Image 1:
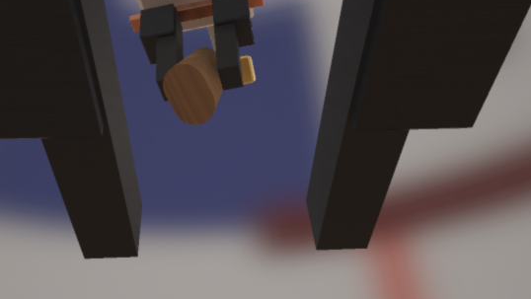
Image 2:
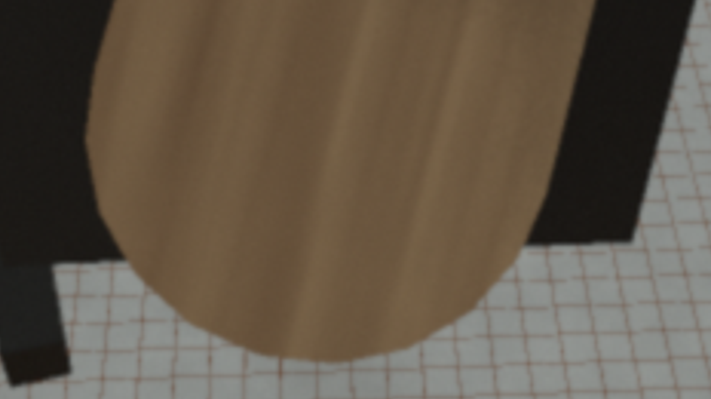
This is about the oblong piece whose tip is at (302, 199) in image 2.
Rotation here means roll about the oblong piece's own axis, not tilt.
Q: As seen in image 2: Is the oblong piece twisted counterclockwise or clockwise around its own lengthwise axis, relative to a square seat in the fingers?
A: Clockwise
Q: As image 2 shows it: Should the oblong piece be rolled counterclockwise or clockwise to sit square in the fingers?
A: Counterclockwise
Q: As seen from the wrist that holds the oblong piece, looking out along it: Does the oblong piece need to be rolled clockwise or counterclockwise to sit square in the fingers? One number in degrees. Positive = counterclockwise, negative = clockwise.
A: +17
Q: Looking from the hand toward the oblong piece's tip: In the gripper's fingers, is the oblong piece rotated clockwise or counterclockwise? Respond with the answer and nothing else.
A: Clockwise
